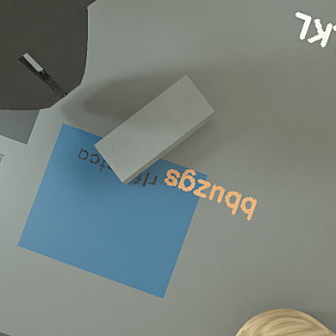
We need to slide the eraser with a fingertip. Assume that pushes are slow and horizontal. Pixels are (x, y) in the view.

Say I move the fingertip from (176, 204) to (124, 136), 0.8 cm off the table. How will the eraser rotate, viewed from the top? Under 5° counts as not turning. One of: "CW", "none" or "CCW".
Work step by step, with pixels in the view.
In the view, it goes mostly up.
The center of mass is at (155, 131).
The push's line passes left of the center of mass.
Pushing up, left of the center of mass, turns it clockwise.
Answer: CW
